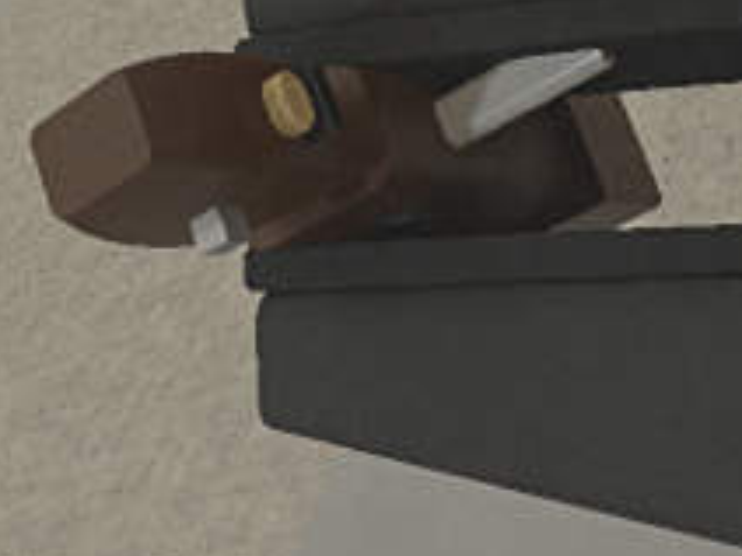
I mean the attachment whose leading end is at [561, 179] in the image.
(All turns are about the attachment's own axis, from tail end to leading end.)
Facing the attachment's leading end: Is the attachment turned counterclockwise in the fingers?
No
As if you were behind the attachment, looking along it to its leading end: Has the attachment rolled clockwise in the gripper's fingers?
No
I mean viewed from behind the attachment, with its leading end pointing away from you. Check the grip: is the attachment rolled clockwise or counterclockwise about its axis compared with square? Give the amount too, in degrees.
Counterclockwise, 21°
